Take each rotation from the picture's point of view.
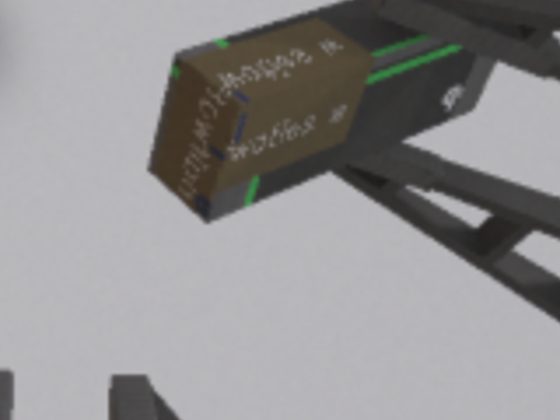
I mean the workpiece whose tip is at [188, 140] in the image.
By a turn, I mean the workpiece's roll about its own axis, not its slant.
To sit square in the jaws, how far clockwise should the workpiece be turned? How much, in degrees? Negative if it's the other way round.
+15.8
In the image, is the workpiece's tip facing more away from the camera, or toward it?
Toward
